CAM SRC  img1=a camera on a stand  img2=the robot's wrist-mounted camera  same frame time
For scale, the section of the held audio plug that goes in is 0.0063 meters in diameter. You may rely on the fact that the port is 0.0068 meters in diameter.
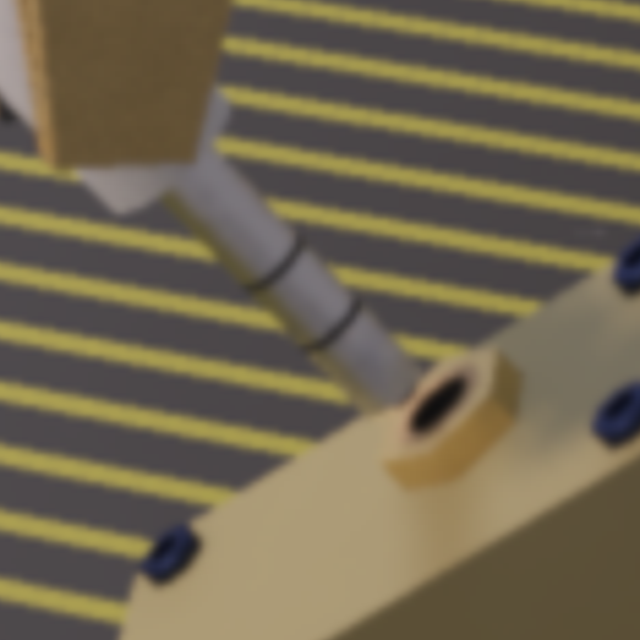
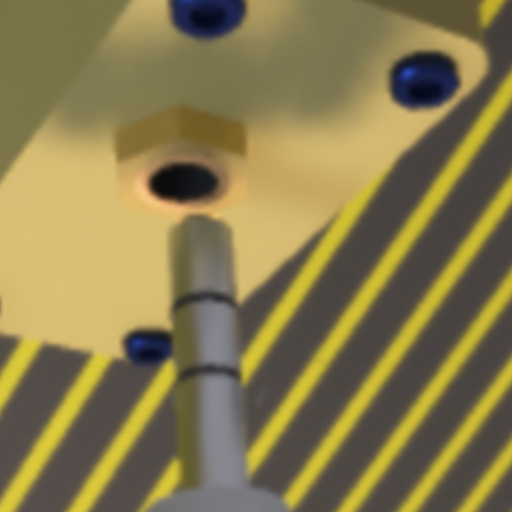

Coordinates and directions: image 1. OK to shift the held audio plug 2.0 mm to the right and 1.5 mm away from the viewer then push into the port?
Yes. It's already straight, so go ahead.
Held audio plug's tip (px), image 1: [399, 397]
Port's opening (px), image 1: [437, 404]
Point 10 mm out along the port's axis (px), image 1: [363, 325]
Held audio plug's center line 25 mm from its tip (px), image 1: [209, 195]
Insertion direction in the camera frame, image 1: [0.64, 0.65, 0.41]
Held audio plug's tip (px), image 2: [199, 226]
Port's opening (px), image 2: [182, 183]
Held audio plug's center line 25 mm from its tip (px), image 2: [213, 464]
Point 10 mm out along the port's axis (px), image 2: [187, 274]
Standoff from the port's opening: 3.5 mm
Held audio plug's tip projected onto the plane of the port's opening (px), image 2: [197, 194]
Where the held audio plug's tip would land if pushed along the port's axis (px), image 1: [425, 425]

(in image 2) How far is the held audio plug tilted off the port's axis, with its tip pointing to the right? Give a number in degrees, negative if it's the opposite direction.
0

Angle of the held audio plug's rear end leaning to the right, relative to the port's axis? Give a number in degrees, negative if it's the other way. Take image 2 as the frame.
0
